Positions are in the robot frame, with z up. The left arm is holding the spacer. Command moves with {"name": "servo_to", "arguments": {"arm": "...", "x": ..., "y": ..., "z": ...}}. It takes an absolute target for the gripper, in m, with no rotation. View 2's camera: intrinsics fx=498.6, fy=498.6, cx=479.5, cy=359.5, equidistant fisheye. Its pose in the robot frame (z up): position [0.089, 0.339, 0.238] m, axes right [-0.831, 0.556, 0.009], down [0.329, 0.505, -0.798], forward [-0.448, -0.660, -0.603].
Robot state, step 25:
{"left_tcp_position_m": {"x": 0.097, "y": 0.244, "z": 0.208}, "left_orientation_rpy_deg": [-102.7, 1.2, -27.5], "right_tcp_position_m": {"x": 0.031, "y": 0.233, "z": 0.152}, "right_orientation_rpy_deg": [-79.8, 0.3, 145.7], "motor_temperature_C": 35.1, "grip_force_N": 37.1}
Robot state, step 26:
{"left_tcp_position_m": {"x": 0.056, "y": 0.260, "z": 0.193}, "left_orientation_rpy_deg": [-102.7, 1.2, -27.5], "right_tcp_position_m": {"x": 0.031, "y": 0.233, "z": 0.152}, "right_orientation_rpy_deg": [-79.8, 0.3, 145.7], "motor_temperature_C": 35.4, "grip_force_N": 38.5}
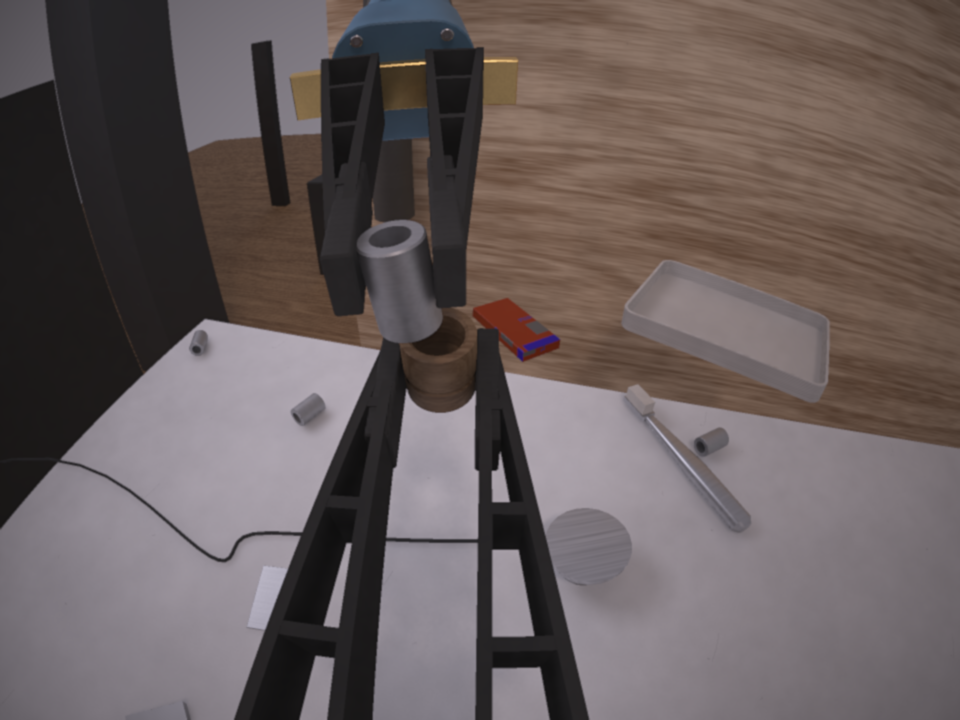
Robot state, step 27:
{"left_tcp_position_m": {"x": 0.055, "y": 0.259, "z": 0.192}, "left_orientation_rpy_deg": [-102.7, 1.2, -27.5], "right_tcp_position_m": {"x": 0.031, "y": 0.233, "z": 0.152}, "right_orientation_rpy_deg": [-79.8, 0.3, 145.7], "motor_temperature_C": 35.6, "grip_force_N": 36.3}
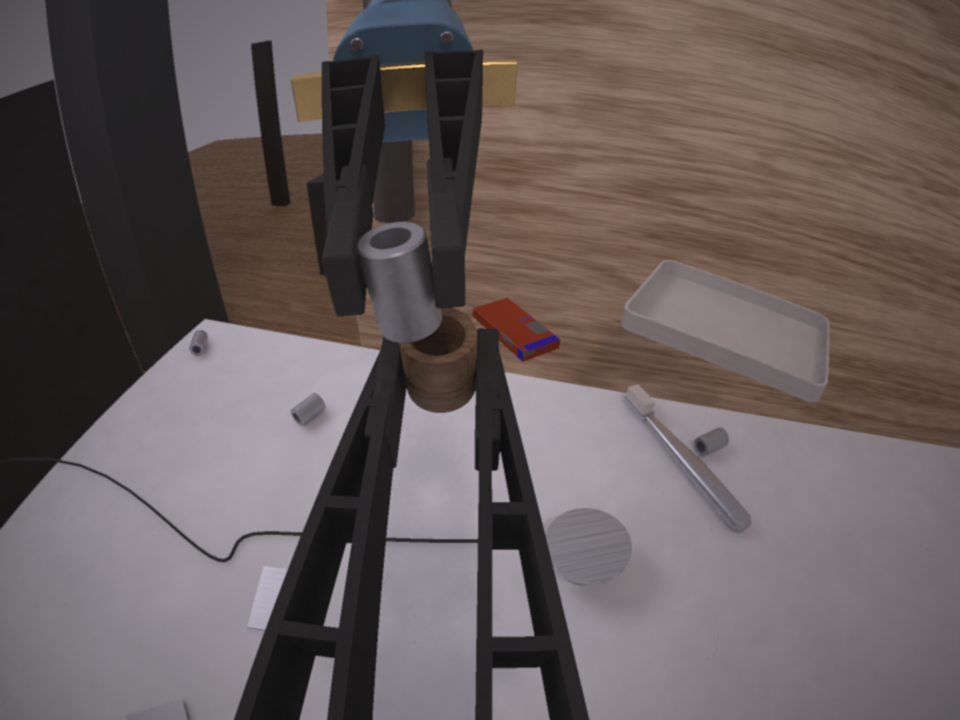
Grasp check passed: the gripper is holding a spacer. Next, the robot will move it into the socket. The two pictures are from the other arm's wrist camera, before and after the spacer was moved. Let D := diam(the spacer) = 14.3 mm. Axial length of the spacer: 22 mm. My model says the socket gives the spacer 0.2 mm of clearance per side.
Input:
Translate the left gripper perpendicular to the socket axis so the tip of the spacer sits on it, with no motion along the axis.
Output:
{"name": "servo_to", "arguments": {"arm": "left", "x": 0.045, "y": 0.253, "z": 0.194}}
